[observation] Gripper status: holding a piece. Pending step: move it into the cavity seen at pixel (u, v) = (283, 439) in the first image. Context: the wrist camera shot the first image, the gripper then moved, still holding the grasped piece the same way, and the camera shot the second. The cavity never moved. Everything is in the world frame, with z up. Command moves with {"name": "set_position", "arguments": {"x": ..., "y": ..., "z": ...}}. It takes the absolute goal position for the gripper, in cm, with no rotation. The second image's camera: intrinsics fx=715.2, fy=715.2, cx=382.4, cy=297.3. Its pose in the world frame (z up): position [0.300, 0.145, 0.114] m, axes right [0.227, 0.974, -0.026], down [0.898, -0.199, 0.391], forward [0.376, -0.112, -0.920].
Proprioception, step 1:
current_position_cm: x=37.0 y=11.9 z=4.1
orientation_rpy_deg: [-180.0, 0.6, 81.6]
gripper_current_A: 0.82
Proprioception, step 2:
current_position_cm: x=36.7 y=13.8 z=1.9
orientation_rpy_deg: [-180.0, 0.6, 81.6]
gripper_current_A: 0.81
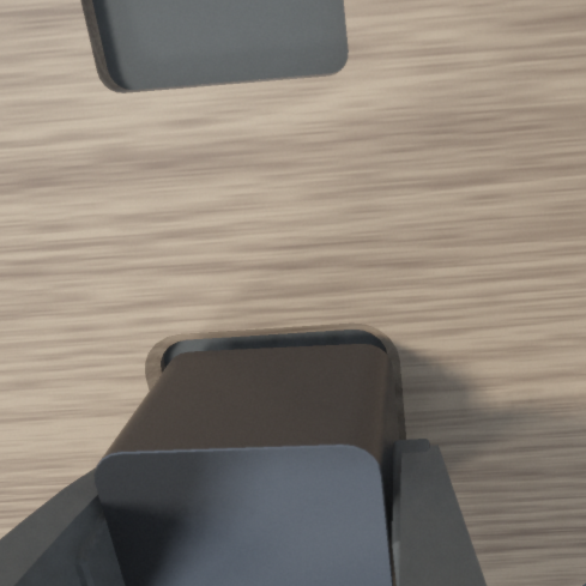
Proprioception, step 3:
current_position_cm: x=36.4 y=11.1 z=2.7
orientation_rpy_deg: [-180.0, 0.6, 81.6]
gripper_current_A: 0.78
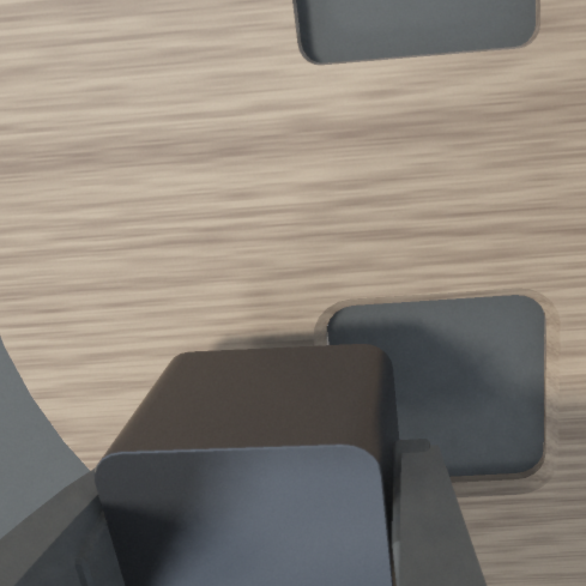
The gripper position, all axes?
x=36.4 y=11.1 z=2.7

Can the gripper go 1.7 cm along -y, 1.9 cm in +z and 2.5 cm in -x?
{"name": "set_position", "arguments": {"x": 33.9, "y": 9.4, "z": 4.6}}

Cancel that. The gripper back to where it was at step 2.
{"name": "set_position", "arguments": {"x": 36.7, "y": 13.8, "z": 1.9}}

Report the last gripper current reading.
0.78 A
